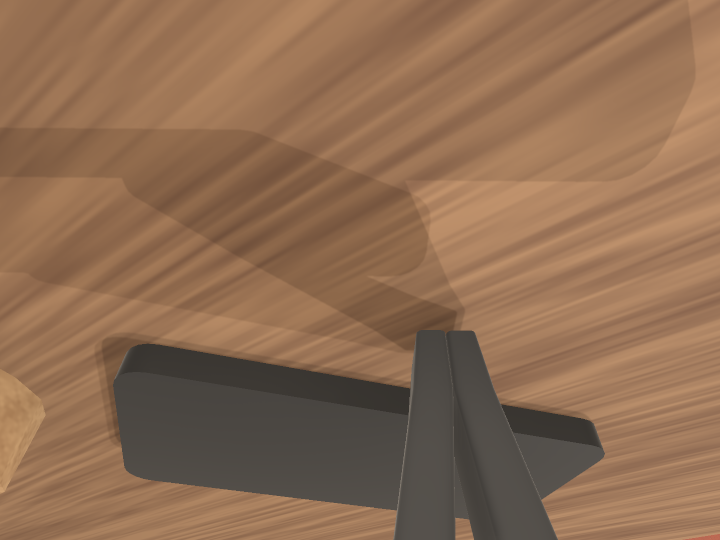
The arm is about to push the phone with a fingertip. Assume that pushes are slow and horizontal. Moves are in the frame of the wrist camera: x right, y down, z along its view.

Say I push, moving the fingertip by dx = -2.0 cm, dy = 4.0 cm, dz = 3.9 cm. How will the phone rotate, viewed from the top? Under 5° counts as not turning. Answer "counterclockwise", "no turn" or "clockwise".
no turn
